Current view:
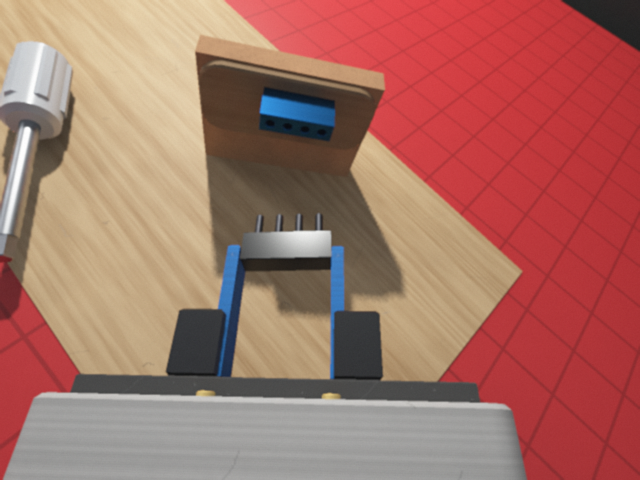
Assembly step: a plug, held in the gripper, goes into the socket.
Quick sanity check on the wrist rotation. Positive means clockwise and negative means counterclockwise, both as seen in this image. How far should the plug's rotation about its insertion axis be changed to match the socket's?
14°
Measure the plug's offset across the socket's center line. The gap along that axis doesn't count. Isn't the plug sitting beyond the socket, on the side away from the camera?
Yes
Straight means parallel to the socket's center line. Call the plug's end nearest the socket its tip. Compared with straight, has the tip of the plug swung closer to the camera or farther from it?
farther
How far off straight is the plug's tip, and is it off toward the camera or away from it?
8°, away from the camera
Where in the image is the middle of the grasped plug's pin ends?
[289, 216]
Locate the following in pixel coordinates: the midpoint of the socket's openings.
[296, 128]
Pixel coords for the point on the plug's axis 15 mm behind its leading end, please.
[287, 246]
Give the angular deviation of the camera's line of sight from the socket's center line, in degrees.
44 degrees
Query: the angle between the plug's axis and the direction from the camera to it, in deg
50 degrees
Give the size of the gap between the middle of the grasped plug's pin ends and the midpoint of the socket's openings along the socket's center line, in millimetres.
45.5 mm
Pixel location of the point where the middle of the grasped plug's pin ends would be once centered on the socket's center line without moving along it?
[289, 211]
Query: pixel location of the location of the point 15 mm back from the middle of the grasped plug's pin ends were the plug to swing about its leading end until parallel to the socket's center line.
[287, 249]
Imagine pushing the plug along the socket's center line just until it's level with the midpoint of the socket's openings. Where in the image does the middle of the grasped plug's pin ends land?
[296, 135]
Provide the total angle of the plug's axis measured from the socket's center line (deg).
8 degrees
